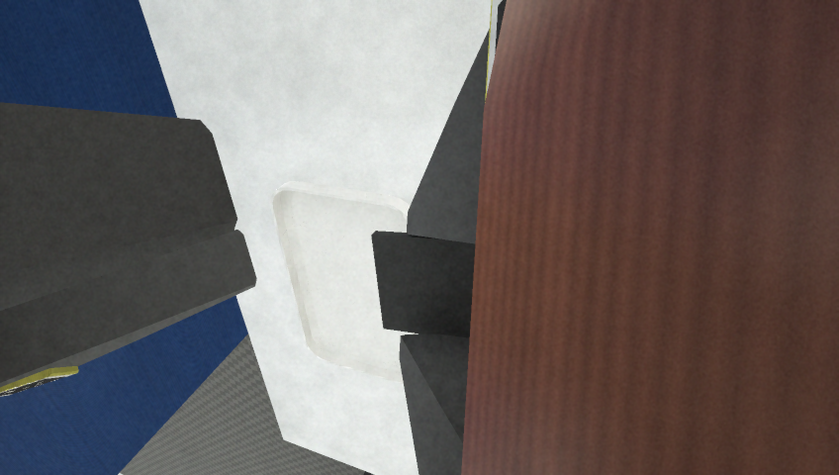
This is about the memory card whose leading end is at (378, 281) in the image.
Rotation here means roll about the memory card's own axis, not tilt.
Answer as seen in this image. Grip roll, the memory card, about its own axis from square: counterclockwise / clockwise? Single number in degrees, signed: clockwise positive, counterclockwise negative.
-24
